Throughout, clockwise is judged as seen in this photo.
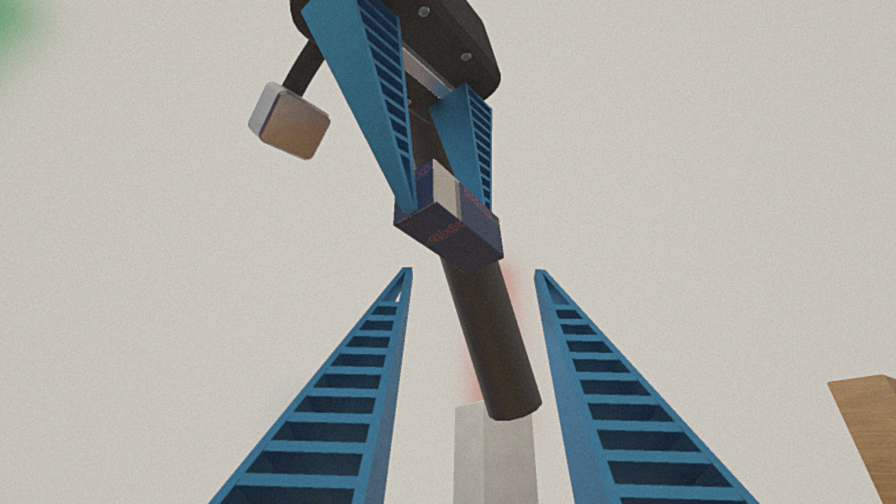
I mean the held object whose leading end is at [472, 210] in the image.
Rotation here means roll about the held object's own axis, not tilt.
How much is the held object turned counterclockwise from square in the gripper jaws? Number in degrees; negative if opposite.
-17
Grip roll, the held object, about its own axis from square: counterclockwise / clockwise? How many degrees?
17° clockwise
